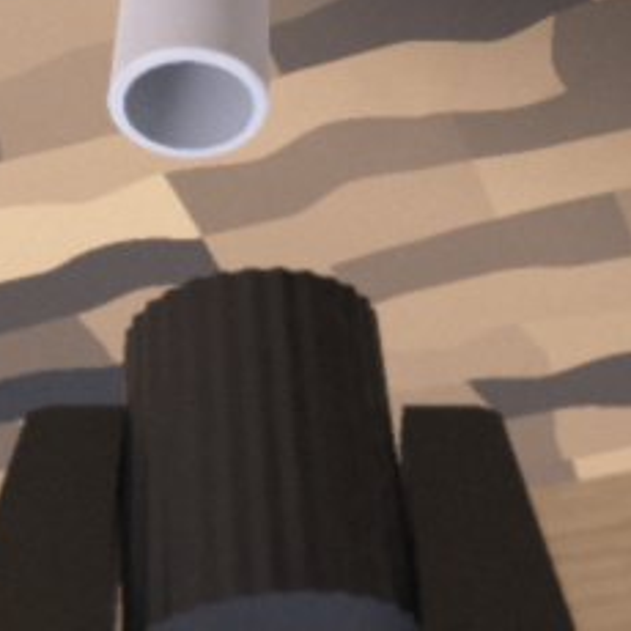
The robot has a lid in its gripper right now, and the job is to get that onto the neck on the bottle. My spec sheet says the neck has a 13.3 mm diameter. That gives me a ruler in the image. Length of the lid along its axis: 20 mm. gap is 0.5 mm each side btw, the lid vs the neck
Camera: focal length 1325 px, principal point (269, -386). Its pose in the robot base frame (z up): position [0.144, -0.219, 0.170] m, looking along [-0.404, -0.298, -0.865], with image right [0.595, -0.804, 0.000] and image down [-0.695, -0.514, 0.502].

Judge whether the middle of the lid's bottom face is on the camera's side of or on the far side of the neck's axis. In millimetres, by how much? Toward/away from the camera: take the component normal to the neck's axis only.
far side, 10.4 mm
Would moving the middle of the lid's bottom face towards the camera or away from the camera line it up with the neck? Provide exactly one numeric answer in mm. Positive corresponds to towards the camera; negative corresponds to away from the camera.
10.4
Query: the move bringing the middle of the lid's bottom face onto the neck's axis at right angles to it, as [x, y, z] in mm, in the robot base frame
[5.4, 10.6, 0.0]
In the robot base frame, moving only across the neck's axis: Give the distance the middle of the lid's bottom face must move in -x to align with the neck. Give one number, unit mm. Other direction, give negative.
-5.4
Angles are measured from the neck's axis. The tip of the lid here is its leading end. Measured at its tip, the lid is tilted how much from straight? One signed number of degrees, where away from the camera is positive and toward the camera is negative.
-5°
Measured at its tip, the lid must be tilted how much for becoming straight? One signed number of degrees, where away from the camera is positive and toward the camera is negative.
+5°
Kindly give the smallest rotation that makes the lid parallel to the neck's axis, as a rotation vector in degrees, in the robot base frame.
[-6, 1, 0]
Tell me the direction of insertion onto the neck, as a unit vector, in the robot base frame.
[0.00, 0.00, -1.00]
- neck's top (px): (188, 106)
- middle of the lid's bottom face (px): (252, 335)
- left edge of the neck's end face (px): (108, 104)
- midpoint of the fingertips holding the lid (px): (264, 423)
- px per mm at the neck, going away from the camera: 8.2
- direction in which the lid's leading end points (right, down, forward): [-0.08, -0.57, 0.82]
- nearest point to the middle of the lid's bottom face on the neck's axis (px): (179, 250)
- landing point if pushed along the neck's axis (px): (253, 190)
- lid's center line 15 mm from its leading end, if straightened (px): (249, 549)
